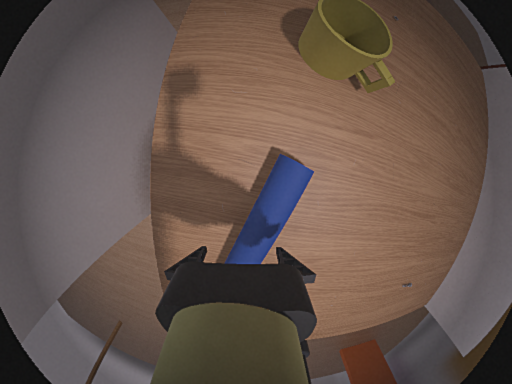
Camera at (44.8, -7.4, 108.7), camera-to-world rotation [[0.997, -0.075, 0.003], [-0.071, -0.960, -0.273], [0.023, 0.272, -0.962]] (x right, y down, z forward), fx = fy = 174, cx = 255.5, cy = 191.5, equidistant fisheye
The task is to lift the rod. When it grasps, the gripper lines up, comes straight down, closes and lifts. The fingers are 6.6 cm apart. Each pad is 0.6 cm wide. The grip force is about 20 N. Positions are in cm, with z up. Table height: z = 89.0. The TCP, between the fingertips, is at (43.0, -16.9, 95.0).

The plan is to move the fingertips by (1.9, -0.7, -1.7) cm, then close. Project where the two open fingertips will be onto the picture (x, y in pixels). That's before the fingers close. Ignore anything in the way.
(229, 244) and (292, 243)

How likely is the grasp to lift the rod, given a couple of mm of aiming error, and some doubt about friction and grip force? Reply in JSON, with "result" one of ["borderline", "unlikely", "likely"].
{"result": "unlikely"}

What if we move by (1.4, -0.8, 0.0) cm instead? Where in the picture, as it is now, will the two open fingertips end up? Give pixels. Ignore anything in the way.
(222, 255) and (290, 254)

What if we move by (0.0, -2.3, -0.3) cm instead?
(212, 265) and (276, 265)
